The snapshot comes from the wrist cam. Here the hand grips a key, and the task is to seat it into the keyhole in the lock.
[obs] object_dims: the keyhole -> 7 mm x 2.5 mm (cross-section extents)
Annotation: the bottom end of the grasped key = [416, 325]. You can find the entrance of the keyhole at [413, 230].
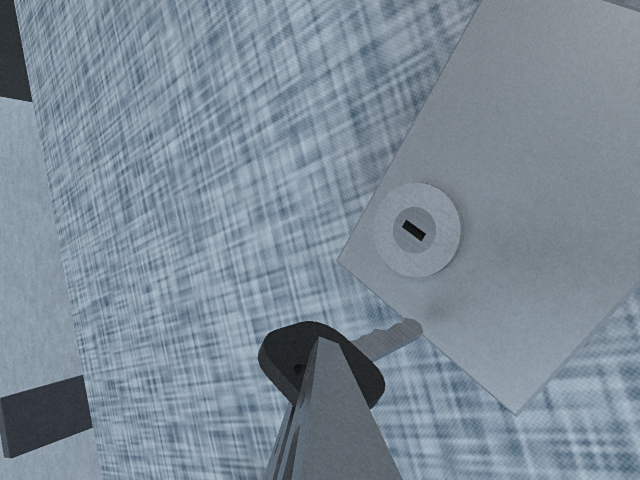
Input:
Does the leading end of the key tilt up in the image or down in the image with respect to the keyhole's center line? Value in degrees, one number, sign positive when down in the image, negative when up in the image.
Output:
0
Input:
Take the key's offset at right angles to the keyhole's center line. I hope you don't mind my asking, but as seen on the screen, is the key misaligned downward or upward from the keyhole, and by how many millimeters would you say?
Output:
Downward, 24.6 mm
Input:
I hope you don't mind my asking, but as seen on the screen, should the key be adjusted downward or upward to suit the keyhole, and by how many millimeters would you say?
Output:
Upward, 24.6 mm
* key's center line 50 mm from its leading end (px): [294, 381]
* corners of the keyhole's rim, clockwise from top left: [406, 219], [426, 233], [421, 241], [401, 227]
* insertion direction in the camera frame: [0.61, -0.07, 0.79]
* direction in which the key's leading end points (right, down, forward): [0.61, -0.07, 0.79]
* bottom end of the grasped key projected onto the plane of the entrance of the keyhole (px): [418, 324]
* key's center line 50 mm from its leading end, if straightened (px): [294, 381]
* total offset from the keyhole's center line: 25.4 mm
